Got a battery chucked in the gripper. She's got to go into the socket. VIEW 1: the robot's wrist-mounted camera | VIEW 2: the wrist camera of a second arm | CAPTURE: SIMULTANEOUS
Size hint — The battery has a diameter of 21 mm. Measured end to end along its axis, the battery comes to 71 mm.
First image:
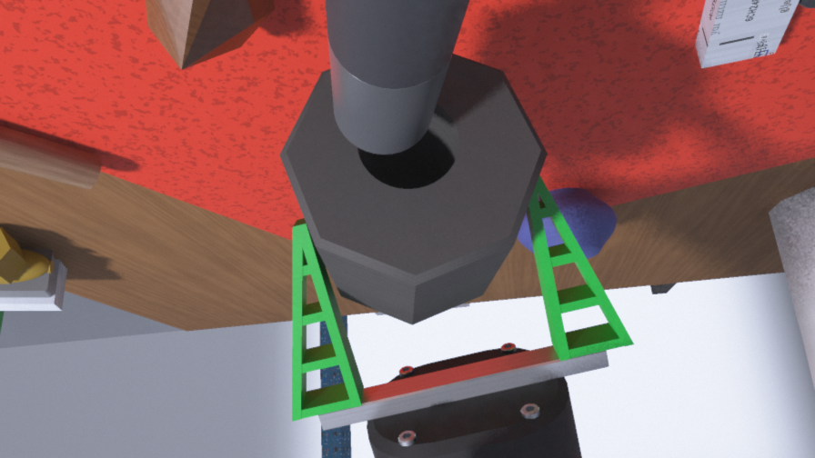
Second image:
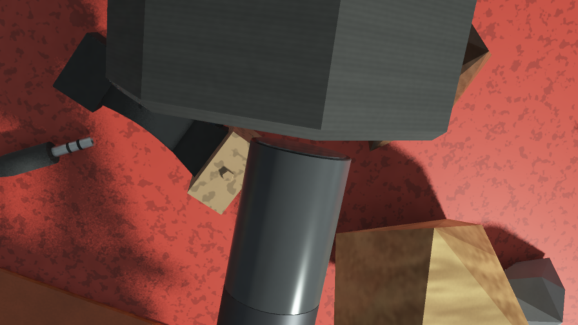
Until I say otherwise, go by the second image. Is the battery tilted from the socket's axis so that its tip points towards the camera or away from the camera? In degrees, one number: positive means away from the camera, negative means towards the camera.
6
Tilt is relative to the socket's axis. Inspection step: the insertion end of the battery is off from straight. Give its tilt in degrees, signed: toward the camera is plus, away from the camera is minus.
-6°
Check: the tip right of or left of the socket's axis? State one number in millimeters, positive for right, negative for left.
4.4
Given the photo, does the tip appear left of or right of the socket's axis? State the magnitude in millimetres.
Right, 4.4 mm
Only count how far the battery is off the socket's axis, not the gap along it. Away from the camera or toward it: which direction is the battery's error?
Away from the camera.
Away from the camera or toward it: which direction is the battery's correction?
Toward the camera.
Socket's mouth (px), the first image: (408, 141)
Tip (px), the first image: (383, 108)
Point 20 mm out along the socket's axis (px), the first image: (408, 95)
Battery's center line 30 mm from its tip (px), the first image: (391, 34)
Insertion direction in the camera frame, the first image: [0.00, 0.30, 0.95]
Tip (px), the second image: (301, 146)
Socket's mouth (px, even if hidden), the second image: (284, 105)
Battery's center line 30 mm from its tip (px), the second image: (273, 282)
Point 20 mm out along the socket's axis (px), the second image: (271, 203)
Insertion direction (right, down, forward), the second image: [0.13, -0.96, -0.25]
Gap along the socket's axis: 8.6 mm
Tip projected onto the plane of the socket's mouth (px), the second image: (307, 105)
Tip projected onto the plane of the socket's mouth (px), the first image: (384, 126)
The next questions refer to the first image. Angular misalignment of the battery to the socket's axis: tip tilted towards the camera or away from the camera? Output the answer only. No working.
Away
